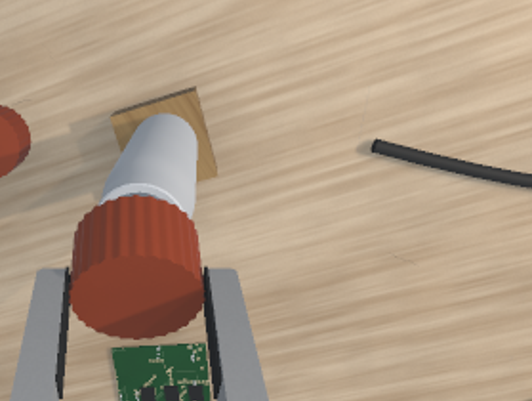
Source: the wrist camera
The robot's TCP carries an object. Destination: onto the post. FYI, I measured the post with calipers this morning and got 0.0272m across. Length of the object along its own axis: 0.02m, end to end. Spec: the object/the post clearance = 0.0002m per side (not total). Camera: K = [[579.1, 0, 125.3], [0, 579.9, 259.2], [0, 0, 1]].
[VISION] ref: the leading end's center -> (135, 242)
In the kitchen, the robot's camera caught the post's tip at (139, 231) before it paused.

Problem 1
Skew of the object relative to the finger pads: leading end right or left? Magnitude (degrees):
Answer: 0°
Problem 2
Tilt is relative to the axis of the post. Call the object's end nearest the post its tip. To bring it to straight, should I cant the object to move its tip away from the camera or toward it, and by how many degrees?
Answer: Tip away from the camera, 23°
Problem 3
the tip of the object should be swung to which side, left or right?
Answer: right
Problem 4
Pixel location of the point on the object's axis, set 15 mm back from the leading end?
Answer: (136, 285)
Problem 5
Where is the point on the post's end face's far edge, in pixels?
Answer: (127, 271)
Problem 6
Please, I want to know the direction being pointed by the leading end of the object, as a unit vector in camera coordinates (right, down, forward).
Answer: [0.00, -0.74, 0.67]
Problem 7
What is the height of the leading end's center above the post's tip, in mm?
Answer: 8.3 mm
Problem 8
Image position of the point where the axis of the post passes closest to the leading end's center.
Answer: (136, 241)
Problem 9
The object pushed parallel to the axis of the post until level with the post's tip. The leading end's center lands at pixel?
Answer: (139, 231)
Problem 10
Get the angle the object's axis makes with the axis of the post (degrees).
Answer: 26°
